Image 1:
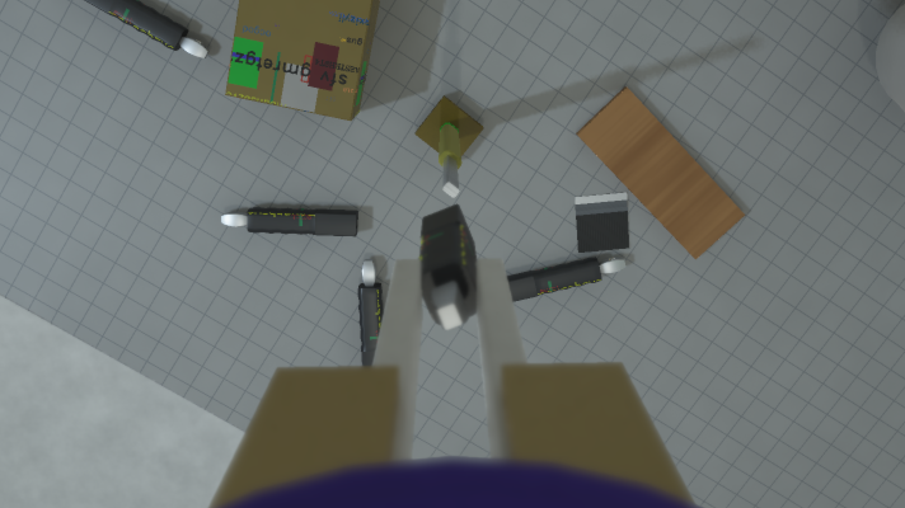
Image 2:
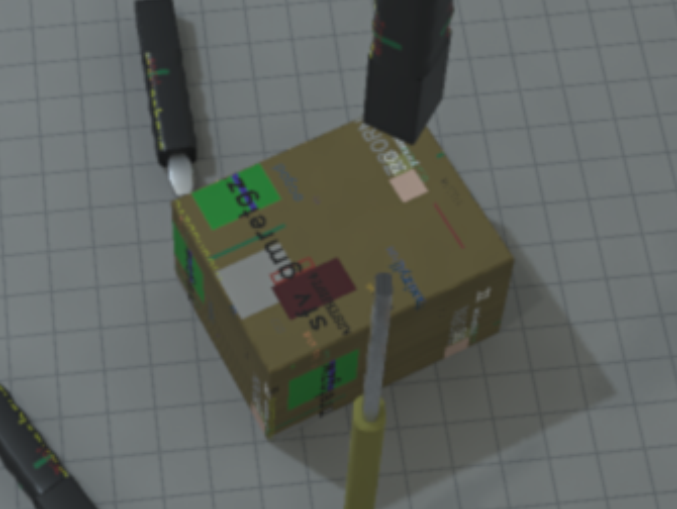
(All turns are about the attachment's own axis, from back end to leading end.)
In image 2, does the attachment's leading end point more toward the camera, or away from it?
away
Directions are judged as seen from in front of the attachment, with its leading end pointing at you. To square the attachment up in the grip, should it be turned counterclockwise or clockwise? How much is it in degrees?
counterclockwise, 21.3°
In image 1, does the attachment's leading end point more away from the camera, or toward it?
away
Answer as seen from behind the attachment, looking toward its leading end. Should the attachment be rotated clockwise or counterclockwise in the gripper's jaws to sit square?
clockwise
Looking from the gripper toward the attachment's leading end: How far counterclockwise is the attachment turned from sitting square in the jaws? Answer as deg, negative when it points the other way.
+21.3
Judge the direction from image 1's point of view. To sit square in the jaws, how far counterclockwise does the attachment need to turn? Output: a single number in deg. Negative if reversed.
-21.3
